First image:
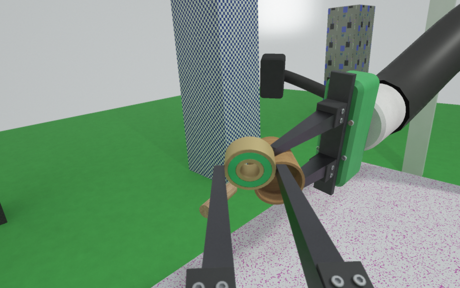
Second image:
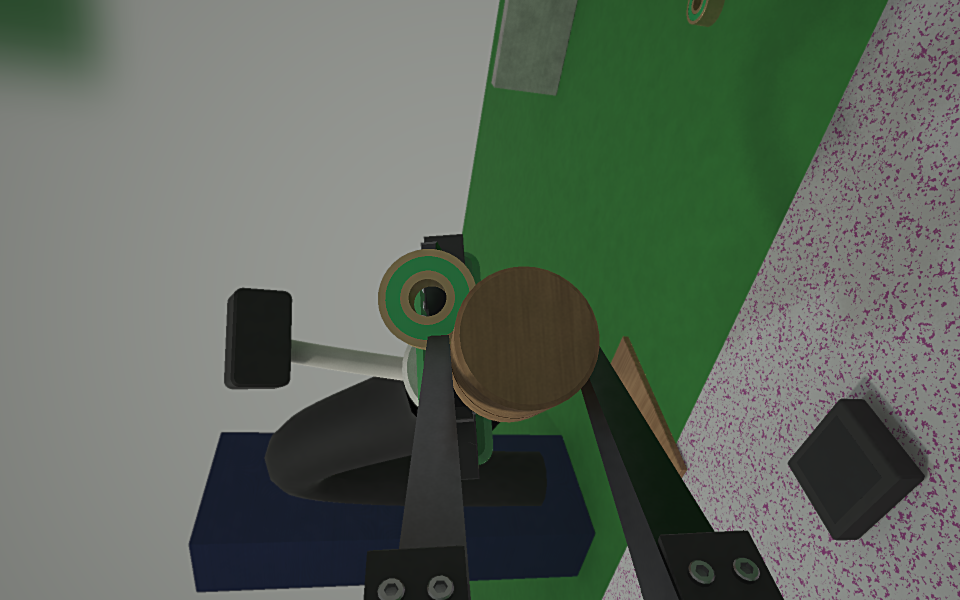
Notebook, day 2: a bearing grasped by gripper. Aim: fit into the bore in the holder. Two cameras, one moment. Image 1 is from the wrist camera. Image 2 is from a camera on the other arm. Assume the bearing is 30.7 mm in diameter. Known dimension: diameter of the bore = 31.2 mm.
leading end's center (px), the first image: [249, 157]
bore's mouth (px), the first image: [279, 184]
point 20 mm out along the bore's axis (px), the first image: [286, 202]
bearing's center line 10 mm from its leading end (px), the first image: [249, 167]
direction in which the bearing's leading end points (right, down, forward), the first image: [0.05, -0.55, 0.83]
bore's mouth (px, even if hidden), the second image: [506, 362]
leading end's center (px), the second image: [427, 297]
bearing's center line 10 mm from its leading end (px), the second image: [430, 302]
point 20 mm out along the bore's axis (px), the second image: [498, 372]
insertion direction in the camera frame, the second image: [0.09, -0.27, -0.96]
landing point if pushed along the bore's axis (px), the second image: [427, 295]
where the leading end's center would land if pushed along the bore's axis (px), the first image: [248, 155]
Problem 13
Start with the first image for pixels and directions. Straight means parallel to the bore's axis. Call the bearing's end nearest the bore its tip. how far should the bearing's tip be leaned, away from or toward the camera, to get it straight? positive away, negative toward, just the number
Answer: +4°
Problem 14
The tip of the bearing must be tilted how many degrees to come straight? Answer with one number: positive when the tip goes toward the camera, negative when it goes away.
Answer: -4°
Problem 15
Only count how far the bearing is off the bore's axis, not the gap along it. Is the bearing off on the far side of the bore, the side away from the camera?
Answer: No
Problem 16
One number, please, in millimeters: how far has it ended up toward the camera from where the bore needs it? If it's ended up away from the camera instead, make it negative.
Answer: +28.5 mm
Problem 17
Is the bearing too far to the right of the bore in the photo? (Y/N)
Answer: N
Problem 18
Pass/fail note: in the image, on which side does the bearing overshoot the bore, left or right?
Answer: Left
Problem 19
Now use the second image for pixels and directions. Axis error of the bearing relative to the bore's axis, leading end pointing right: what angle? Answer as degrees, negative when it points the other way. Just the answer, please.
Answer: -6
